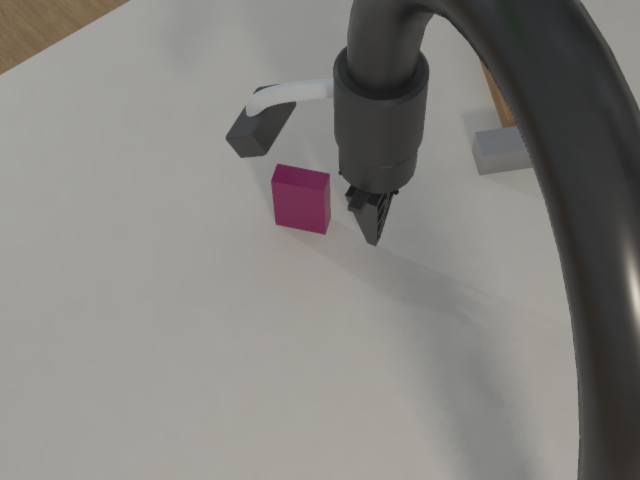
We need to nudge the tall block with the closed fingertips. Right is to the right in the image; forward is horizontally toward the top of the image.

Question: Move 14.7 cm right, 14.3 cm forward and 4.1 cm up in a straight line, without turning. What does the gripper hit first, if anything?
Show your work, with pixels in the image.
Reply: Path of the gripper's tip: (374, 240) to (534, 80)
Height above the table: 1.2 cm to 5.2 cm
Nothing is in the way.
Answer: Nothing
